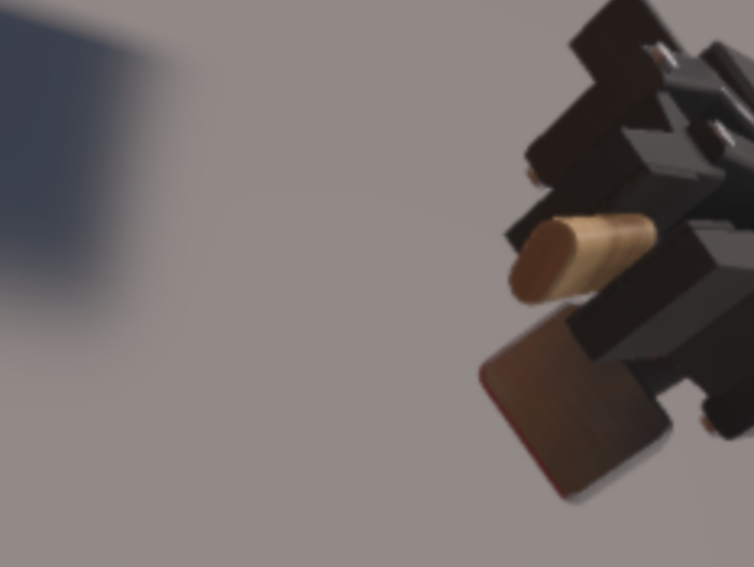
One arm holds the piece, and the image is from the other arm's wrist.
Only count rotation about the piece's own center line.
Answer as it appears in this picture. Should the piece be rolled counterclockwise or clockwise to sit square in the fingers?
Clockwise
